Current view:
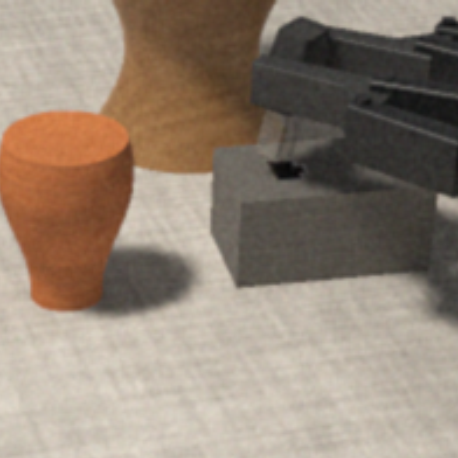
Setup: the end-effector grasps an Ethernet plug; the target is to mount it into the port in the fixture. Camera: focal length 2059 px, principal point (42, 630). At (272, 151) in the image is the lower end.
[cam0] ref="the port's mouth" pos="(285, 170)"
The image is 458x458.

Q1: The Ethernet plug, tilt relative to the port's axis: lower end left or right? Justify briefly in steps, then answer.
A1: Lower end at (272, 151)
30 mm back along its center line: (297, 55)
If it were straight, that would be at (279, 54)
The difference has a component of 18.7 px right
At about 3.5 px/mm, that's 18.7 / 3.5 = 5.3 mm
Its upper end leans asin(5.3 / 30) = 10° that way, so its lower end points left
Final answer: Left

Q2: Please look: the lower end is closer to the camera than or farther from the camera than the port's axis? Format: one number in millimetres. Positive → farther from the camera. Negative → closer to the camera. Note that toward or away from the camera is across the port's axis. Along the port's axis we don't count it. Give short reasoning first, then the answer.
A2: Lower end at (272, 151), port at (285, 170)
Gap along the axis ≈ 6.4 mm
Pushed straight in, it lands at (271, 171)
Its miss has a component of 1.1 px closer to the camera
Scale that way ≈ 1.51 px/mm
Offset = 1.1 / 1.51 = 0.7 mm
Final answer: -0.7

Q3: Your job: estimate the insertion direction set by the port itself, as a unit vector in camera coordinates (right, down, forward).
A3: [0.01, 0.78, 0.63]

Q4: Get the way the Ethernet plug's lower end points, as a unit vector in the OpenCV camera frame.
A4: [-0.17, 0.78, 0.60]

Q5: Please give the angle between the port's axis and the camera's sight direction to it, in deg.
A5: 64°
